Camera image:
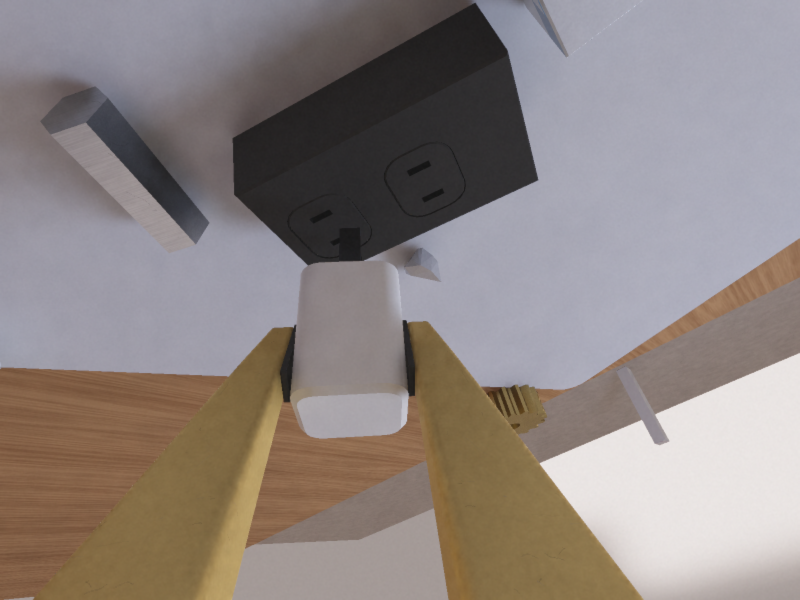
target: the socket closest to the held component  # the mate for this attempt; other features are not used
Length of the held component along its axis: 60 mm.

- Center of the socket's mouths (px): (331, 228)
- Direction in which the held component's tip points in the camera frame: [-0.07, -0.78, 0.62]
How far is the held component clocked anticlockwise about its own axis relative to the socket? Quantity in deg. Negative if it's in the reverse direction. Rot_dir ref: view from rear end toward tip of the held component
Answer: -25
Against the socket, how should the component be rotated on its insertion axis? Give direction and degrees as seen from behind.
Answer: Anticlockwise 25°
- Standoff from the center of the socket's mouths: 6.4 mm
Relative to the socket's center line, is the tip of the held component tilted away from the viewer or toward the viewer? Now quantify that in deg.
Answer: 4° away
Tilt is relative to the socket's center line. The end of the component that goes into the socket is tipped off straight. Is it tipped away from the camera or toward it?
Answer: away
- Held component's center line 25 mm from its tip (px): (351, 304)
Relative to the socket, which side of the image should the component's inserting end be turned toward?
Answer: Left
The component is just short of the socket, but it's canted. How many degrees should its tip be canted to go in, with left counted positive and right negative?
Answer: +8°
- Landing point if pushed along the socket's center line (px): (348, 229)
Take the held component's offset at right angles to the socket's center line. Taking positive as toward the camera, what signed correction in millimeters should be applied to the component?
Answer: +1.9 mm
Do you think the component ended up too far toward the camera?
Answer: No
